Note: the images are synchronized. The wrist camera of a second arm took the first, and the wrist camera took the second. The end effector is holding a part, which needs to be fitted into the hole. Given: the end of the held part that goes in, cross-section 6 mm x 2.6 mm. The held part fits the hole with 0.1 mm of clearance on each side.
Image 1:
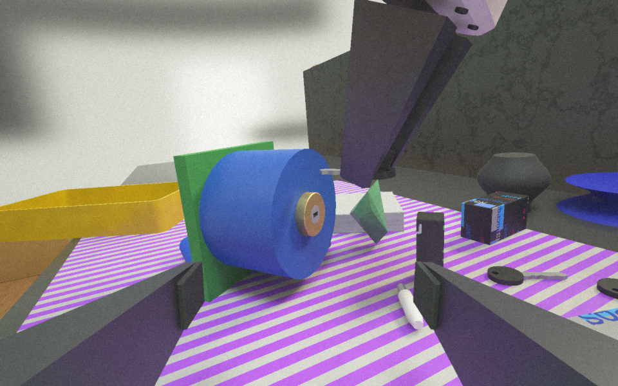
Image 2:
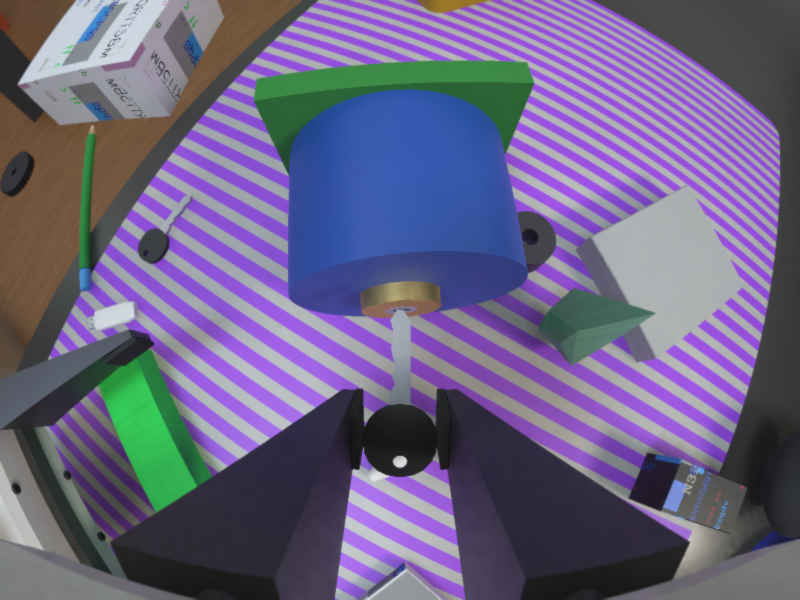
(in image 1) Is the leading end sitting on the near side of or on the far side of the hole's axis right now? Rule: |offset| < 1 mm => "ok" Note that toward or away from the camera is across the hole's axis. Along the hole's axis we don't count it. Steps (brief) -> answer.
Image 1: leading end at [320, 171], hole at [315, 214]
Image 2: leading end at [399, 311], hole at [401, 310]
Let g be the gap along the axis, d the offset away from image 1's camera, and s the offset downward in image 1
s ≈ -28.0 mm
In image 1 it looks 0.6 mm out along the axis: 0.89 g + 0.46 d + 0.04 s = 0.6
In image 2 it looks -0.4 mm across the axis (right is positive): 0.96 d - 0.28 s = -0.4
Solving: g = 6.4 mm, d = -8.6 mm
So: Near side
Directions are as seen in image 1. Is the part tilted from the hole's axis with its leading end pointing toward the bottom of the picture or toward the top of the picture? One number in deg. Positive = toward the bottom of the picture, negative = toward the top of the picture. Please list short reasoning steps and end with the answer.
Leading end at [320, 171]
30 mm back along its center line: [363, 172]
If it were straight, that would be at [365, 172]
The difference has a component of 1.0 px toward the bottom of the picture
At about 1.71 px/mm, that's 1.0 / 1.71 = 0.6 mm
Its rear end leans asin(0.6 / 30) = 1° that way, so its leading end points toward the top of the picture
So: -1
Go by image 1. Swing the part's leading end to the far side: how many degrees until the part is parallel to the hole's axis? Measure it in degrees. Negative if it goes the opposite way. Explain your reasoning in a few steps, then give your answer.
Leading end at [320, 171]
30 mm back along its center line: [363, 172]
If it were straight, that would be at [365, 172]
The difference has a component of 1.4 px to the near side
At about 0.58 px/mm, that's 1.4 / 0.58 = 2.4 mm
Its rear end leans asin(2.4 / 30) = 5° that way, so its leading end points to the far side
So: -5
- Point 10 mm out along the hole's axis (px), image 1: [329, 215]
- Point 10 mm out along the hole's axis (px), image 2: [403, 337]
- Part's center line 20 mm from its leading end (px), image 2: [399, 379]
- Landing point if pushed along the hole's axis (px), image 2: [398, 290]
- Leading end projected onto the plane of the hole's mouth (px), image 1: [311, 171]
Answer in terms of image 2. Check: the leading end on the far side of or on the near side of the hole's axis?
Near side
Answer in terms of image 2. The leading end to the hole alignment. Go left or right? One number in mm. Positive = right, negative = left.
0.5
